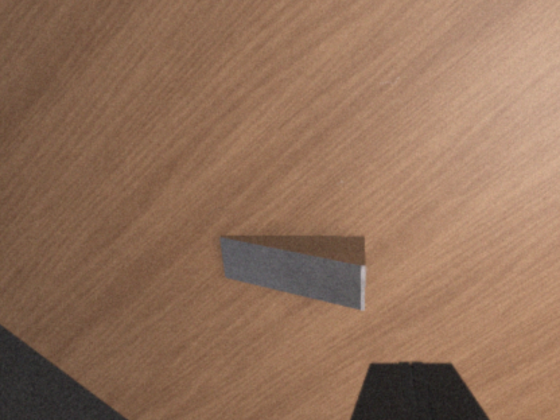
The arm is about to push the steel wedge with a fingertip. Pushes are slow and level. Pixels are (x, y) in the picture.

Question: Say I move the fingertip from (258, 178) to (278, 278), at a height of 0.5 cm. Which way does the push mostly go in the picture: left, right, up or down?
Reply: down

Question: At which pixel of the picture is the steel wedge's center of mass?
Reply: (312, 266)

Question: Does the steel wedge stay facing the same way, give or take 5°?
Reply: No.
